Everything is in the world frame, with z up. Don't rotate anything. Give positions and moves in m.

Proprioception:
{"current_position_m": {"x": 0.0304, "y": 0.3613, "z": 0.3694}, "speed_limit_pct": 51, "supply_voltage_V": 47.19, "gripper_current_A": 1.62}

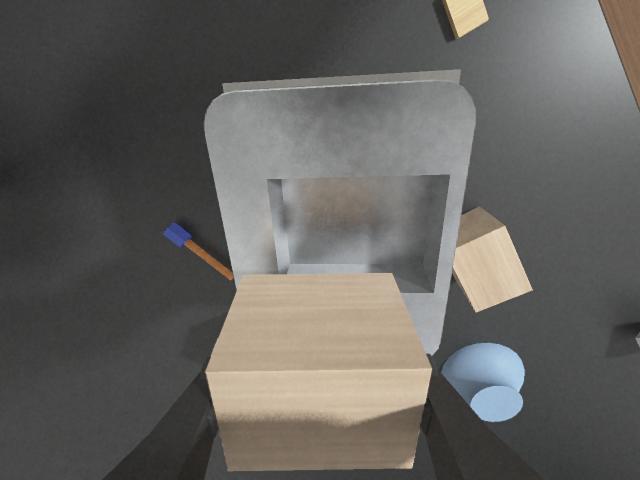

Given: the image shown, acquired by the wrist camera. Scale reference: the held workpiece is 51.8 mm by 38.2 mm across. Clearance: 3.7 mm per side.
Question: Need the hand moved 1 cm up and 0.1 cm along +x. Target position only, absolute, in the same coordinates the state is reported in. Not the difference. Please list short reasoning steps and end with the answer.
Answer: Now at {"x": 0.0304, "y": 0.3613, "z": 0.3694}
Move by {"x": 0.0010, "y": 0.0000, "z": 0.0100}
x: 0.0304 + 0.0010 = 0.0314
y: 0.3613 + 0.0000 = 0.3613
z: 0.3694 + 0.0100 = 0.3794
So: {"x": 0.0314, "y": 0.3613, "z": 0.3794}
